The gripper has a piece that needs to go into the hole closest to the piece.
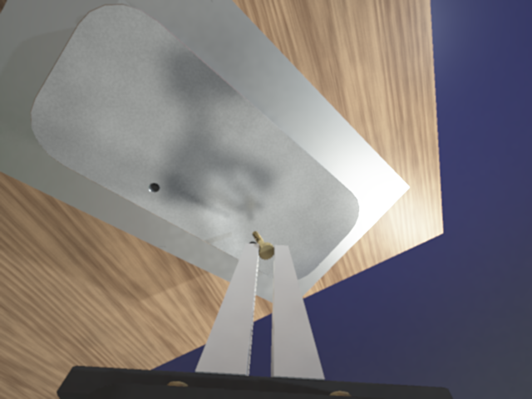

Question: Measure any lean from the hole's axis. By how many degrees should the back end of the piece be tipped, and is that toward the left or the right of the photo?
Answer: 8°, toward the left.

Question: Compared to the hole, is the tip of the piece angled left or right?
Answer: Left.

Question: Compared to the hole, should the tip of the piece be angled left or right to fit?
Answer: Right.

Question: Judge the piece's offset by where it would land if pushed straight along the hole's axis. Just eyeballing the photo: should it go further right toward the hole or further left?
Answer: It should go further left.

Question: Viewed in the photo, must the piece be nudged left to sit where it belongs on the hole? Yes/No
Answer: Yes

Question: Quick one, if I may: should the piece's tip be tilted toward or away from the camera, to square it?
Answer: Toward

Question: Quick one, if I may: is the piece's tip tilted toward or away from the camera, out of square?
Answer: Away

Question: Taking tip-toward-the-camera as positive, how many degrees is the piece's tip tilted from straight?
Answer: -3 degrees

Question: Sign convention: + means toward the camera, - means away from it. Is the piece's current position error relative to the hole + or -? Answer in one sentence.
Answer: The error is +.

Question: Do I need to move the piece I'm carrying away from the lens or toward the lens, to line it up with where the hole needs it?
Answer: I need to move it away from the lens.

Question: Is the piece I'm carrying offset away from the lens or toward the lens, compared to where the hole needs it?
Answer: It's offset toward the lens.
